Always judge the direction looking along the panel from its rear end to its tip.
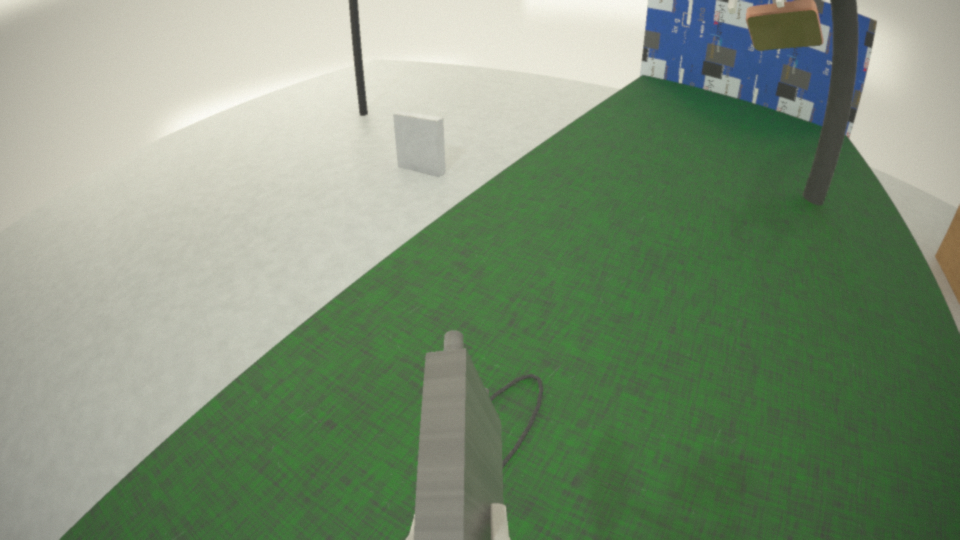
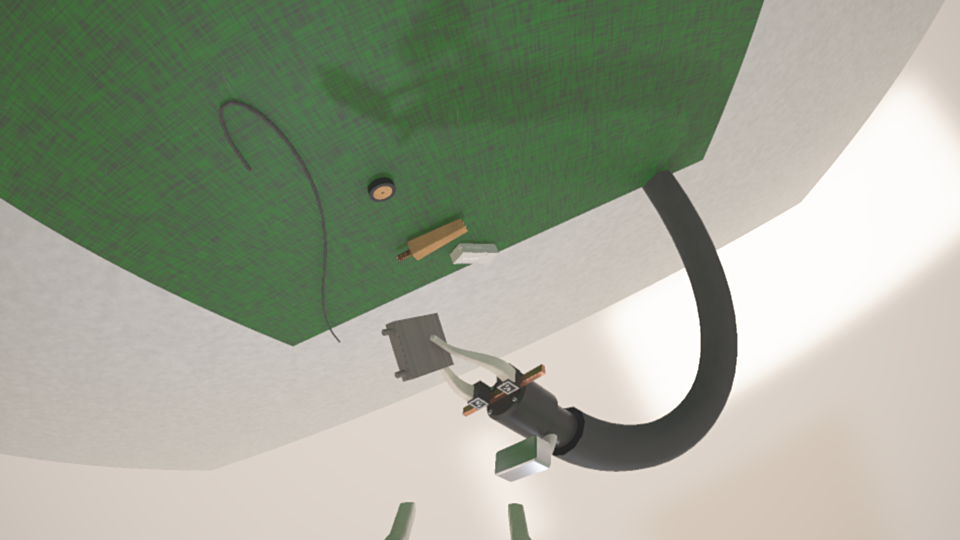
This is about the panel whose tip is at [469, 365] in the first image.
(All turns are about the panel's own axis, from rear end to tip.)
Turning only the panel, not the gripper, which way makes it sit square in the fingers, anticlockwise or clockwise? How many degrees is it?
12.9 degrees clockwise
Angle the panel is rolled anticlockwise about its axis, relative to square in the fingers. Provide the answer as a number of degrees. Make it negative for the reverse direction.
12.9
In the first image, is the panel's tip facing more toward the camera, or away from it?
away
